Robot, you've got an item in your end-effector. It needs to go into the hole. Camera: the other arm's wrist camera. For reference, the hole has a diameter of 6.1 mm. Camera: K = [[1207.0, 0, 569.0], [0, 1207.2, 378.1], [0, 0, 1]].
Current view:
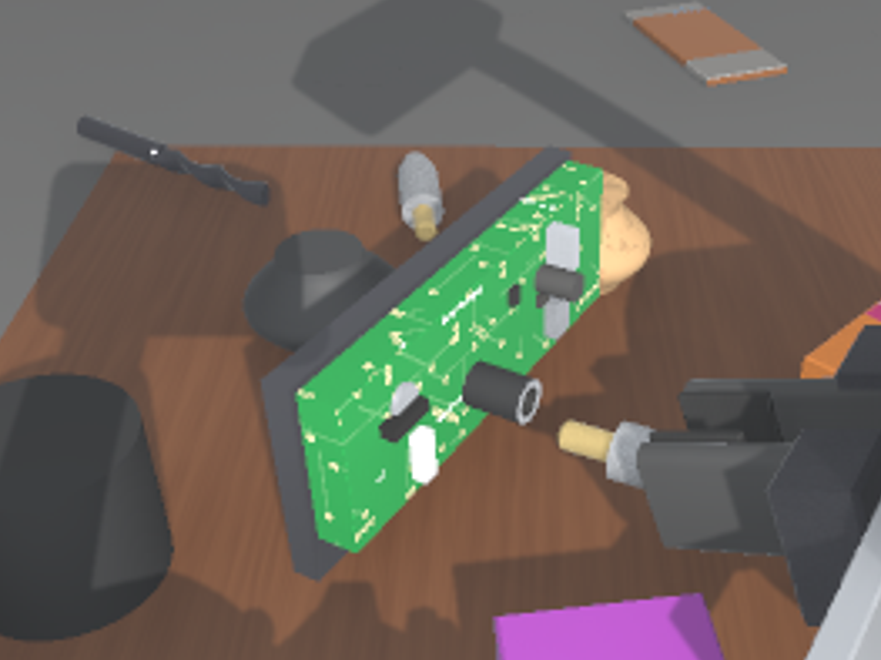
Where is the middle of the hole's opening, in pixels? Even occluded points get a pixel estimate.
(529, 401)
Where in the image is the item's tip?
(561, 433)
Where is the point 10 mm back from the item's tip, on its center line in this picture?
(612, 448)
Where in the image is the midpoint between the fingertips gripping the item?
(679, 462)
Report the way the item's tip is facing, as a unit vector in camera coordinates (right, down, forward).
[-0.91, -0.26, 0.33]
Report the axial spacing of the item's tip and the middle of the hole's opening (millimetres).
10 mm
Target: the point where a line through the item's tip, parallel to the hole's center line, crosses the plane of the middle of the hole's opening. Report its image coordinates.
(516, 417)
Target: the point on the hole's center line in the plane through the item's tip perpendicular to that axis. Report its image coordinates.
(574, 417)
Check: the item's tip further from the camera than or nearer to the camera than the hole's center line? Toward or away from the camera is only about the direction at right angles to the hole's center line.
nearer
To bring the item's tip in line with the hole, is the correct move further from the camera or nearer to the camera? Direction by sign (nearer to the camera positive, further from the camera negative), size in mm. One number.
-3
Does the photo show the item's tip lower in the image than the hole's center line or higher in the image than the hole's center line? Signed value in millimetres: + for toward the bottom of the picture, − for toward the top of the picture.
4
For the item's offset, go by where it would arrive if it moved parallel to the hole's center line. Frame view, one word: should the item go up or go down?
up
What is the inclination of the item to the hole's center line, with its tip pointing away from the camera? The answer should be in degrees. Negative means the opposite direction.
-2
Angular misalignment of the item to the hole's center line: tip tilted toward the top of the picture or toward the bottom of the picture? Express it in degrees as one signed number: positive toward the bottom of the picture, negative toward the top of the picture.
2
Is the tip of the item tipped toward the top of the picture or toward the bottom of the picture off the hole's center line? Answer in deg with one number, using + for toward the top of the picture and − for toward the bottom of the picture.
-2
